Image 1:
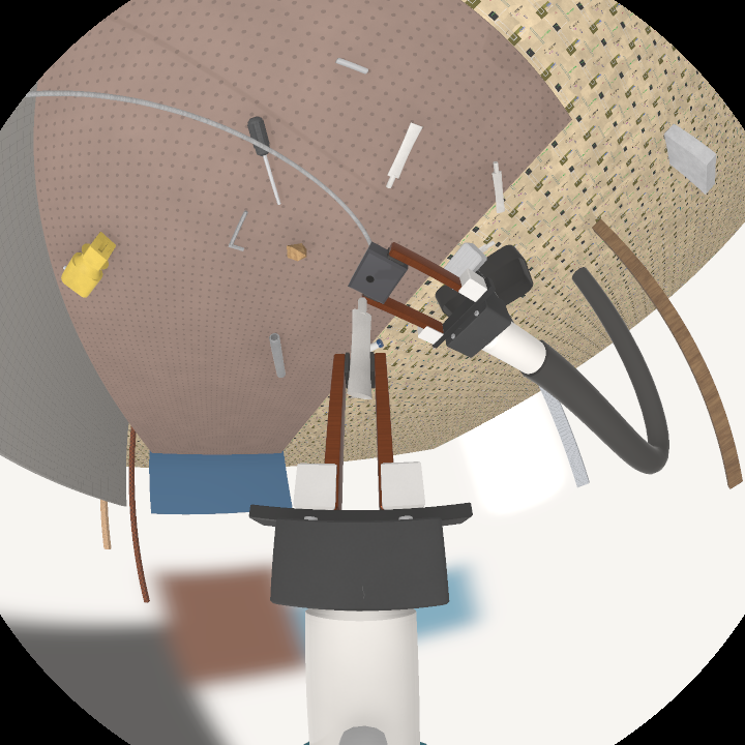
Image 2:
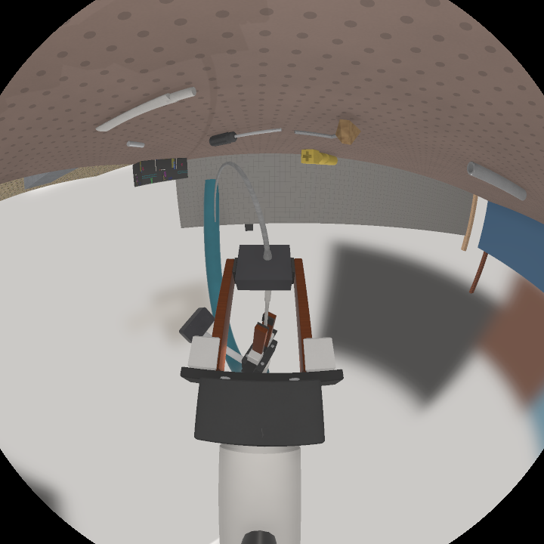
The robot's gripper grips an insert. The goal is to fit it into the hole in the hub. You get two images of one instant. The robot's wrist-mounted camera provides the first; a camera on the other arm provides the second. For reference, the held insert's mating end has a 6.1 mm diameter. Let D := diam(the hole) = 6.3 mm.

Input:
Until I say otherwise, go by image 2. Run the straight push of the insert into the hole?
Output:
Not yet. Tilt the insert's rear end 4° to the right and 10° away from the viewer, pivoting on its leading end. Then push it straight in.
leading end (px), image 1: [362, 300]
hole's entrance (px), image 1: [370, 279]
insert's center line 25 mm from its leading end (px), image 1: [361, 323]
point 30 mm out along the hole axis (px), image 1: [362, 300]
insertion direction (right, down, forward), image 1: [0.18, -0.76, 0.62]
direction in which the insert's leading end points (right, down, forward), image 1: [-0.01, -0.78, 0.62]
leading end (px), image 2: [268, 288]
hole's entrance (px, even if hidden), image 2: [268, 269]
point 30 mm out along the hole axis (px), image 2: [268, 288]
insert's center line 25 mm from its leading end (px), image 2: [267, 304]
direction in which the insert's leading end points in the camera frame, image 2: [0.07, -0.72, -0.69]
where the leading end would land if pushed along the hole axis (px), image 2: [267, 269]
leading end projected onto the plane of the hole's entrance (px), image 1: [370, 279]
